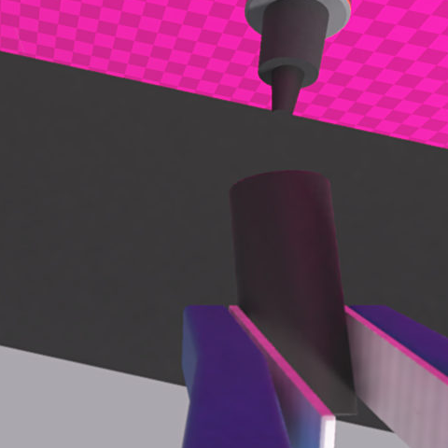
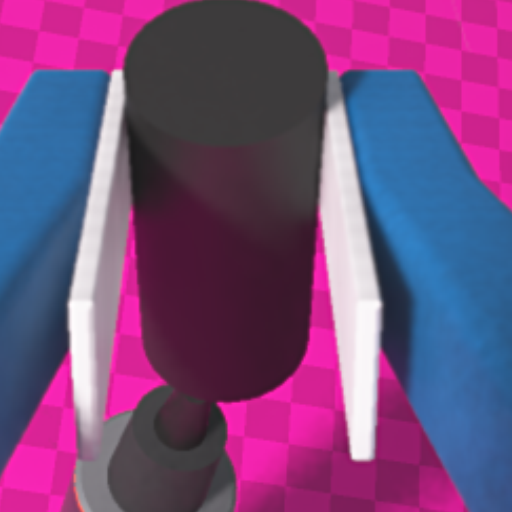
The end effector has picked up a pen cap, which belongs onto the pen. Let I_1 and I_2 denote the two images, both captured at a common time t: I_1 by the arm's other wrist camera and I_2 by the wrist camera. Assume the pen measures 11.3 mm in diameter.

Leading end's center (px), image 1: (277, 186)
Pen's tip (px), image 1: (282, 114)
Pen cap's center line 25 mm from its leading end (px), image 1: (293, 343)
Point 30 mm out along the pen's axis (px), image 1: (259, 281)
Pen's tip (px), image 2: (196, 388)
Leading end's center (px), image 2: (225, 332)
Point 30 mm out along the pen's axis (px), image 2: (270, 216)
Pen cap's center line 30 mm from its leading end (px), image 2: (225, 115)
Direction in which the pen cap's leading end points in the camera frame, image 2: [0.00, 0.64, 0.77]
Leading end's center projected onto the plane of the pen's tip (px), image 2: (192, 407)
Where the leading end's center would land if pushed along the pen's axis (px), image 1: (288, 108)
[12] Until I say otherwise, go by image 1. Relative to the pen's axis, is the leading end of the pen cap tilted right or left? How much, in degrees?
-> Left, 12°
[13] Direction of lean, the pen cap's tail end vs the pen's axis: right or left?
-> Right
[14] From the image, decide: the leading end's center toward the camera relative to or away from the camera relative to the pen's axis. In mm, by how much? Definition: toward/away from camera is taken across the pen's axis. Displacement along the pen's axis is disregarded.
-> Toward, 2.1 mm
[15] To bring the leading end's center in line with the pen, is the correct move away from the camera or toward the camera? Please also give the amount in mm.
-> Away, 2.1 mm
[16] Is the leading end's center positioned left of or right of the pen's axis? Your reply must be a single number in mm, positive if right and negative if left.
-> +0.9
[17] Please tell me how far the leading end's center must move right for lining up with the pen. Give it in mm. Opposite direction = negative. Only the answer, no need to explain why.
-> -0.9
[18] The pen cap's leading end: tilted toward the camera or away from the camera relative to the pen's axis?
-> Toward
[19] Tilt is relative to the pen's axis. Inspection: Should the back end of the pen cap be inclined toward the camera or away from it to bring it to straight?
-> The back end should be inclined 5° toward the camera.
